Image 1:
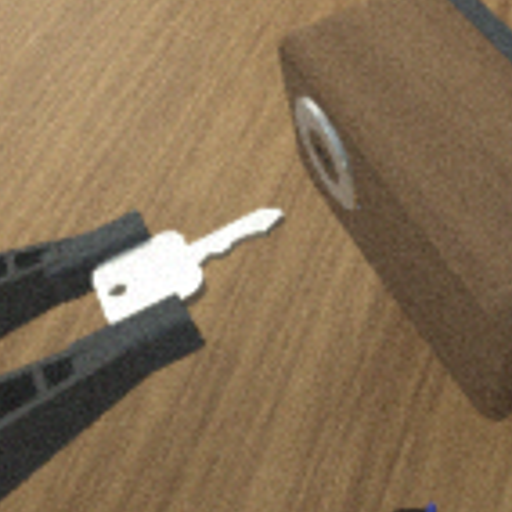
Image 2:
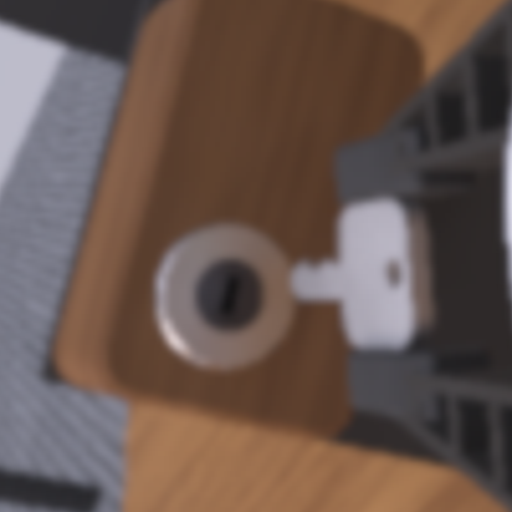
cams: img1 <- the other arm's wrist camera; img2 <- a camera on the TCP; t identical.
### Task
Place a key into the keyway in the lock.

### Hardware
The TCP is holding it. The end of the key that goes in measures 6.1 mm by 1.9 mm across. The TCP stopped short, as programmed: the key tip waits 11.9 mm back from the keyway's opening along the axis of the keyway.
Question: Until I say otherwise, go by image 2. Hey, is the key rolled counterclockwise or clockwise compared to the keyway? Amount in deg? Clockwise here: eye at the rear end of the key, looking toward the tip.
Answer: Can't tell exactly from this view: probably between 8° counterclockwise and 41° counterclockwise. A closer look or another angle would help.

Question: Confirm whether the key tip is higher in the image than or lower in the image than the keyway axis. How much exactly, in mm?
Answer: Higher, 2 mm

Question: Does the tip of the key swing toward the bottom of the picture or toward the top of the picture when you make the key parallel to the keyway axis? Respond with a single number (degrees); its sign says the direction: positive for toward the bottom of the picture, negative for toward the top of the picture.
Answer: 0

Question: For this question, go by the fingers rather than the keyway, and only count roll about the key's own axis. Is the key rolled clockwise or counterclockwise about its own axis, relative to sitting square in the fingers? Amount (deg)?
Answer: Unclear from this view: somewhere between 13° clockwise and 20° counterclockwise. A closer look or another angle would help.

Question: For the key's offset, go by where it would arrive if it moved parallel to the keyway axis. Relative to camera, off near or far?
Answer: Far

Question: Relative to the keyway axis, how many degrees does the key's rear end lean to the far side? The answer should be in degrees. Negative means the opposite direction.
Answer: 0
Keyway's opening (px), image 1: (323, 156)
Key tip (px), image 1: (281, 214)
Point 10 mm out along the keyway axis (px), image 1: (277, 179)
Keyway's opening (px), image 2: (230, 295)
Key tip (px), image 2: (296, 280)
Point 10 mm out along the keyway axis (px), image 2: (252, 294)
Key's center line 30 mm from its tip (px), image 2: (388, 273)
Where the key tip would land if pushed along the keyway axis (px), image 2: (267, 281)
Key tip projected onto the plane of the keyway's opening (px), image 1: (336, 186)
